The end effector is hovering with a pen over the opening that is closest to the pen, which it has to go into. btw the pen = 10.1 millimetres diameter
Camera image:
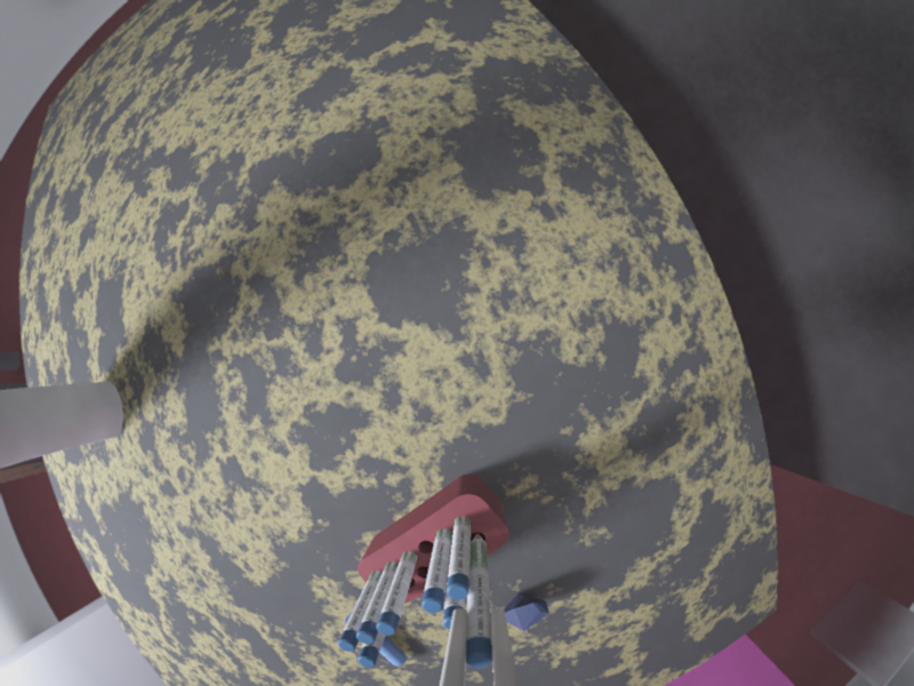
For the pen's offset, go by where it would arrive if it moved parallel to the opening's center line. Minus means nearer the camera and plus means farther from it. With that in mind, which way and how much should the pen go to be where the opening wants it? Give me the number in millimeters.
+5.5 mm
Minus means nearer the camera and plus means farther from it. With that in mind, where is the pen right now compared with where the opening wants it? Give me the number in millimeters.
-5.5 mm
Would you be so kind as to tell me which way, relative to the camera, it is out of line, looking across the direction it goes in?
Toward the camera
